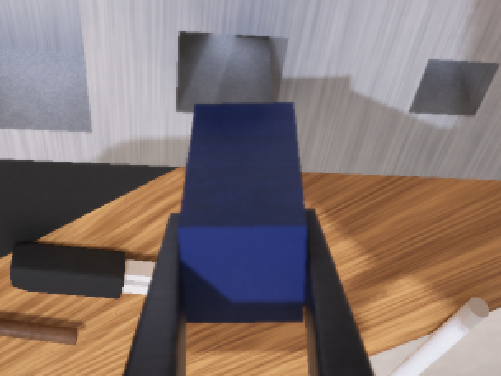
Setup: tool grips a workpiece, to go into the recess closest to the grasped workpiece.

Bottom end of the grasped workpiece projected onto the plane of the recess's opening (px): (243, 109)
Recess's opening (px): (229, 76)
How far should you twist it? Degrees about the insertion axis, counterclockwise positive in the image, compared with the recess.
-7
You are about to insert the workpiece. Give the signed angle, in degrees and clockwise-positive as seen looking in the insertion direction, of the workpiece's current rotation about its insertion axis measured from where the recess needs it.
-7°
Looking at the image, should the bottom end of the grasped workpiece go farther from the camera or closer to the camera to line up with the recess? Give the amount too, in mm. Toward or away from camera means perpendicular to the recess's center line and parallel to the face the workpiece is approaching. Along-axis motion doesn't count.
9.5 mm closer
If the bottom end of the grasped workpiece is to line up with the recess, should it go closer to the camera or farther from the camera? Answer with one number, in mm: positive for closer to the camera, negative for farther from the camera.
9.5
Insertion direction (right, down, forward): [-0.03, -0.83, 0.56]
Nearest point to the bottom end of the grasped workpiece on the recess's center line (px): (230, 115)
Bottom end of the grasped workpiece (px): (245, 147)
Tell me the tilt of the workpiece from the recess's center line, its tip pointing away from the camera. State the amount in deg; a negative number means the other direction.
19
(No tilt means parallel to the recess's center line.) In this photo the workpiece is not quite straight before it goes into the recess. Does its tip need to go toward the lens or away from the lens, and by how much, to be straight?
Toward the lens, 19°
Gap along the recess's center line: 11.2 mm
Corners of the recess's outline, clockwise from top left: (178, 31), (289, 37), (274, 117), (175, 112)
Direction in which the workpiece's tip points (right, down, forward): [0.01, -0.60, 0.80]
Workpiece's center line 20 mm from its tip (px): (244, 197)
